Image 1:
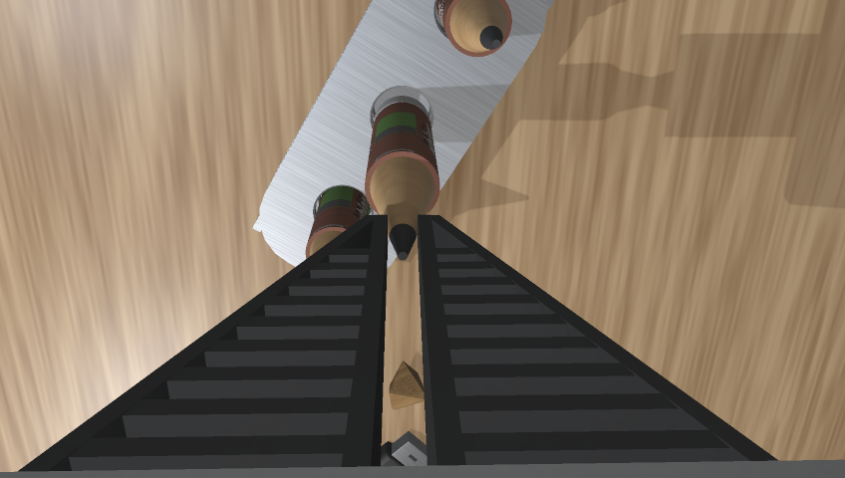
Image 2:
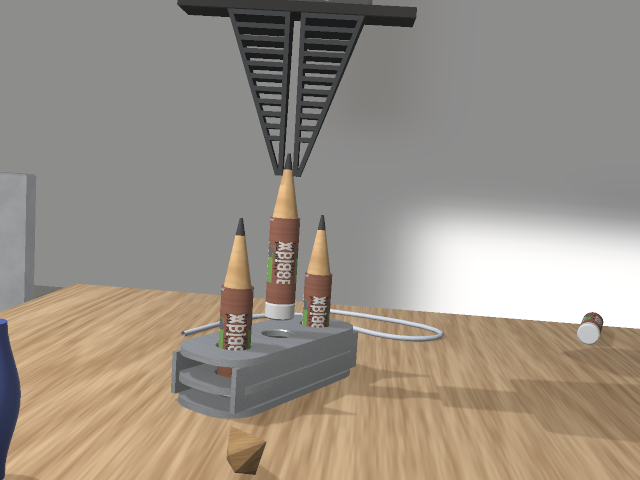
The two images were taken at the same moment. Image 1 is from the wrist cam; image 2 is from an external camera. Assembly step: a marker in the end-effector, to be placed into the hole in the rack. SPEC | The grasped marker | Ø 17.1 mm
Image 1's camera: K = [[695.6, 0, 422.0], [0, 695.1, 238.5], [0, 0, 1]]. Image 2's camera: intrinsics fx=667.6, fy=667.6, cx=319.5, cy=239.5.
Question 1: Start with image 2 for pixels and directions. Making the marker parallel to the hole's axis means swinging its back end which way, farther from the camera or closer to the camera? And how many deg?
0°
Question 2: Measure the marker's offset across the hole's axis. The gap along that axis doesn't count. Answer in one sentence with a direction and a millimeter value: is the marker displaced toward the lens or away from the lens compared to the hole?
It is displaced 0.6 mm away from the lens.
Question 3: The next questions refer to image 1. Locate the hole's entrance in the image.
(401, 117)
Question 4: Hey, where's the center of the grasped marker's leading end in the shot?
(402, 123)
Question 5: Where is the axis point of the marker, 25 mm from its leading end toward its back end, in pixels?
(402, 146)
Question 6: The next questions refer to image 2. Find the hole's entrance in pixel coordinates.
(278, 333)
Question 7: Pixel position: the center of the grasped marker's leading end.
(279, 317)
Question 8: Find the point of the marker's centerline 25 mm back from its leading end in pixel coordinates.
(281, 275)
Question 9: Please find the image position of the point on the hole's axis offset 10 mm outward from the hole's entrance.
(279, 316)
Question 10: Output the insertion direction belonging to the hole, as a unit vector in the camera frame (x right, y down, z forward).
[-0.07, 0.99, 0.11]
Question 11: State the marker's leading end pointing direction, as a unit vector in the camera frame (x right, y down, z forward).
[-0.07, 0.99, 0.11]
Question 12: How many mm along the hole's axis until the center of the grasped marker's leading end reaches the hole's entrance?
9.4 mm
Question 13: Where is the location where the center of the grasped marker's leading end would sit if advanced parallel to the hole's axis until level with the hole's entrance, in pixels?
(278, 333)
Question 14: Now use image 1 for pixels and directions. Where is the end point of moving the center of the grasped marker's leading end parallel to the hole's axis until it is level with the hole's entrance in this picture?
(402, 115)
